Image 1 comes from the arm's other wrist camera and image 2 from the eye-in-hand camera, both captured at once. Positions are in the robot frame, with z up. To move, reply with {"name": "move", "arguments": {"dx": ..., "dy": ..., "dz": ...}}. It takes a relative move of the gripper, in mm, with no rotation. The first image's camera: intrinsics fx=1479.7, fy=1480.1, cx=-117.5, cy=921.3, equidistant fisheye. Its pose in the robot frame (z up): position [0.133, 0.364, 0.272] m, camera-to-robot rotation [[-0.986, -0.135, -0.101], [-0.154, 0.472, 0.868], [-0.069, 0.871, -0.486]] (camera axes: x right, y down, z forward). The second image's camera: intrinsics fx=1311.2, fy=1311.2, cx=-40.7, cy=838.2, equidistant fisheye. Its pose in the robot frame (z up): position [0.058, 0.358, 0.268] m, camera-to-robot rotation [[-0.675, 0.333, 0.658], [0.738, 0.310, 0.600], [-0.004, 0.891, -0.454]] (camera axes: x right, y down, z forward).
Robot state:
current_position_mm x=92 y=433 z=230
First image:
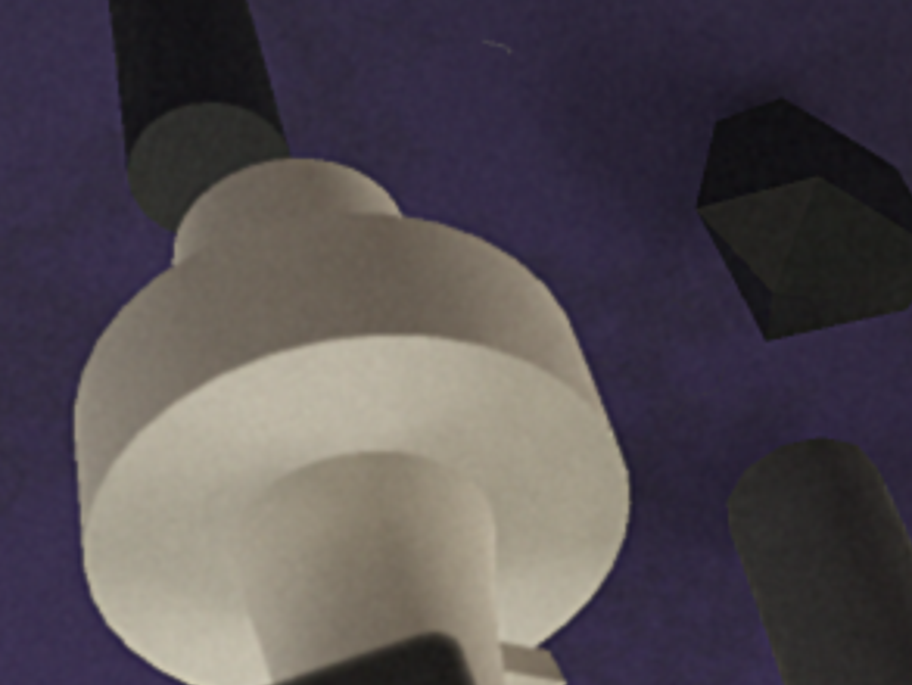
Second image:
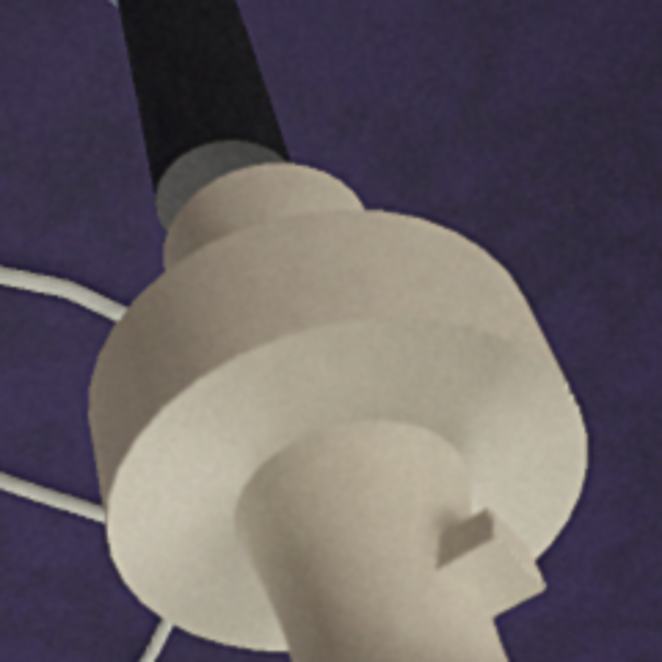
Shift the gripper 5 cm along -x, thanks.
{"name": "move", "arguments": {"dx": -50, "dy": 0, "dz": 0}}

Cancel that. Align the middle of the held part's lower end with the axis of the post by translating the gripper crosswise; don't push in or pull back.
{"name": "move", "arguments": {"dx": 5, "dy": 3, "dz": 0}}
